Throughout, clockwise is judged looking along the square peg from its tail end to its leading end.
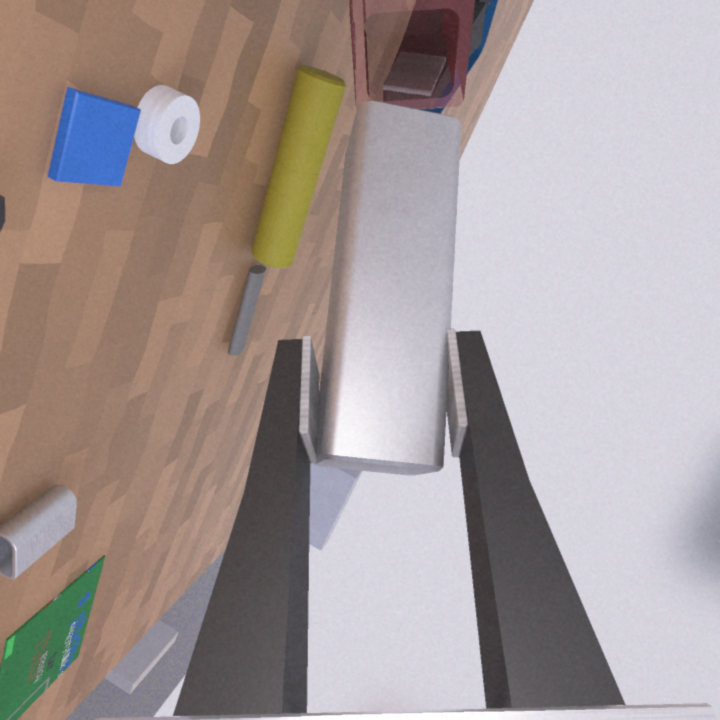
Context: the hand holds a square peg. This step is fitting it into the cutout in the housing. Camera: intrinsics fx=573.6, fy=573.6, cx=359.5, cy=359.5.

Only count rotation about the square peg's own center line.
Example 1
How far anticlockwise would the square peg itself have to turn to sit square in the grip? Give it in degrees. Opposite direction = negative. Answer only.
13
